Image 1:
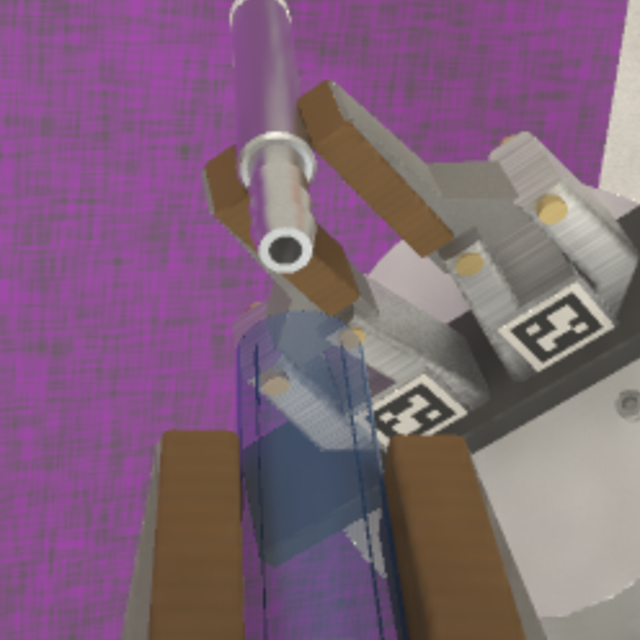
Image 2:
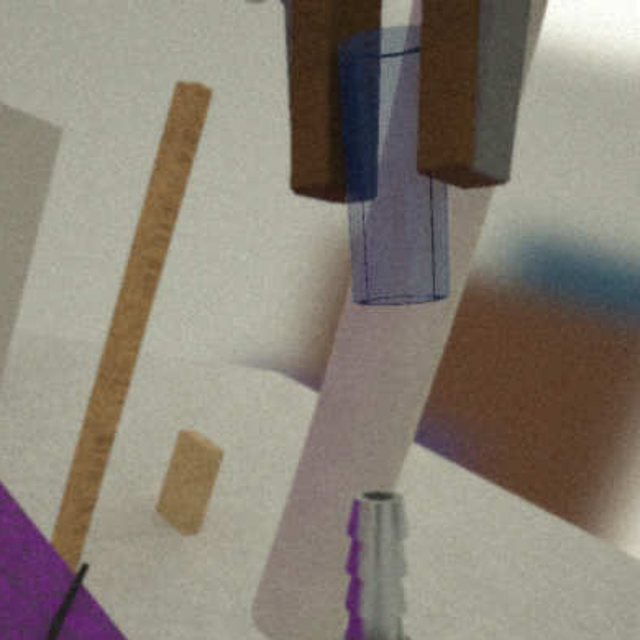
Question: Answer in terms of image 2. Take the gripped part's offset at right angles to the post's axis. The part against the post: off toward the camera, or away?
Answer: away
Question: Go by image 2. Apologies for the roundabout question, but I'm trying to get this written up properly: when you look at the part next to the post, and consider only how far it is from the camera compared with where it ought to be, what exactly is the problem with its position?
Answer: It's too far from the camera
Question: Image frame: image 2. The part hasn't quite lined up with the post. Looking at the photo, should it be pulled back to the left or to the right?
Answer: It should be pulled back to the left.
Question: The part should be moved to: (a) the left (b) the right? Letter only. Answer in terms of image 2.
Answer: a
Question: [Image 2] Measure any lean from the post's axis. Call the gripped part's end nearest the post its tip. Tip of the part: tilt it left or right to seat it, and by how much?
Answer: Left by 4°
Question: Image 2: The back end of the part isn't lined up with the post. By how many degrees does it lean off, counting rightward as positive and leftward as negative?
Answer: -4°
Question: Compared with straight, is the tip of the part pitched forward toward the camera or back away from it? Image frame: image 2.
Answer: The tip is pitched back away from the camera.
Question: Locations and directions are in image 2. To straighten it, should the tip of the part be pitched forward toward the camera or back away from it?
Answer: The tip should be pitched forward toward the camera.
